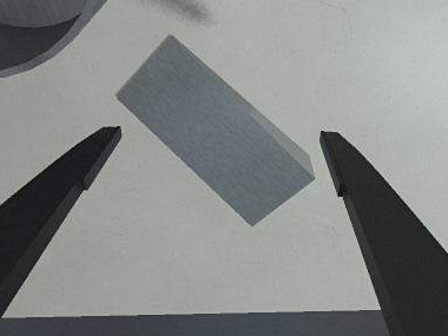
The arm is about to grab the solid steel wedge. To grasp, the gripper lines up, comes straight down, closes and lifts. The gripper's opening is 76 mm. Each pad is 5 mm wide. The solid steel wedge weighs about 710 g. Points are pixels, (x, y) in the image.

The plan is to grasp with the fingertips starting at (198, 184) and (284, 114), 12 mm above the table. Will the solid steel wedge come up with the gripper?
Yes.
